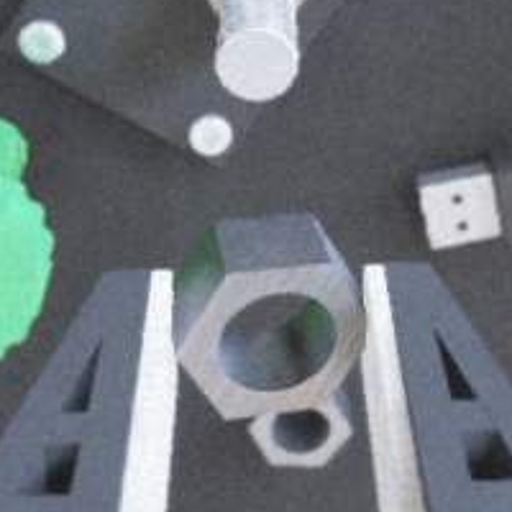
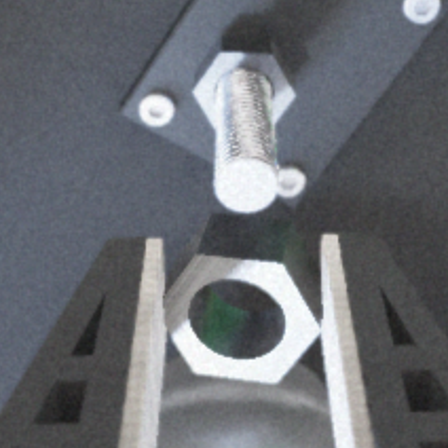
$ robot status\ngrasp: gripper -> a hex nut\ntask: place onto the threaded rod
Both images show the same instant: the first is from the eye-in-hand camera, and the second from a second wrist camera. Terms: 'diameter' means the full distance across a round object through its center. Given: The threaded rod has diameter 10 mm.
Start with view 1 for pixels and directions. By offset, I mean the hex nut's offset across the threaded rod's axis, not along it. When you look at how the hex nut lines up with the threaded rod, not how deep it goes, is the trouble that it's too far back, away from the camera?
Yes
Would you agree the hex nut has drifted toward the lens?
No
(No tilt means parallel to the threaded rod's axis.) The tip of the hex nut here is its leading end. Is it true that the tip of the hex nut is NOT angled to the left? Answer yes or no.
no
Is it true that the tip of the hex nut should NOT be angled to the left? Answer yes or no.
yes
